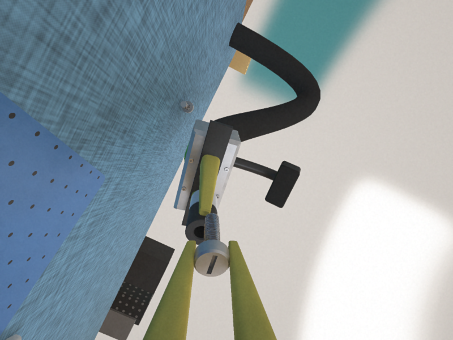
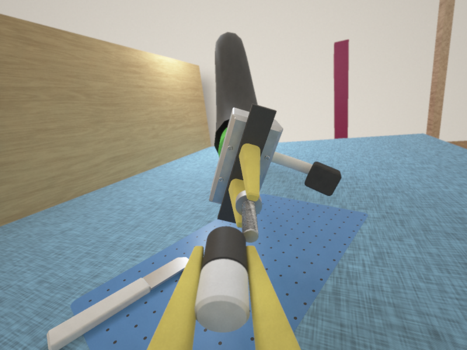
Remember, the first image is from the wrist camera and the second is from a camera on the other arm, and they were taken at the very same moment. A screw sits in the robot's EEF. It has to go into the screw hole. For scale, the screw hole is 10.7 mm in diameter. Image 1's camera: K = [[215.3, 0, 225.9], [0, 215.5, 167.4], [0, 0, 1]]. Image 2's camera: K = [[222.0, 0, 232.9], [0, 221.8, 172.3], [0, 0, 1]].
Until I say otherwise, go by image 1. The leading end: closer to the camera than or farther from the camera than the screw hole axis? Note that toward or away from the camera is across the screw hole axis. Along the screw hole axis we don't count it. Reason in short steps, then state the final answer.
Image 1: leading end at (212, 218), screw hole at (201, 232)
Image 2: leading end at (250, 236), screw hole at (226, 241)
Let g be the gap along the axis, d the offset away from image 1's camera, and s the offset to the right in image 1
s ≈ 6.9 mm
In image 1 it looks -9.7 mm out along the axis: 0.65 g + 0.76 d - 0.02 s = -9.7
In image 2 it looks 13.8 mm across the axis (right is positive): -0.98 d + 0.18 s = 13.8
Solving: g = 0.3 mm, d = -12.8 mm
So: closer
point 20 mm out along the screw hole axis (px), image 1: (199, 254)
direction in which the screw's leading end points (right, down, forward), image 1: [-0.06, -0.39, 0.92]
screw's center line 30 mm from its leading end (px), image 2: (248, 207)
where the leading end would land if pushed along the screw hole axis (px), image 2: (250, 236)
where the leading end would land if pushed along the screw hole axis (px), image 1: (212, 218)
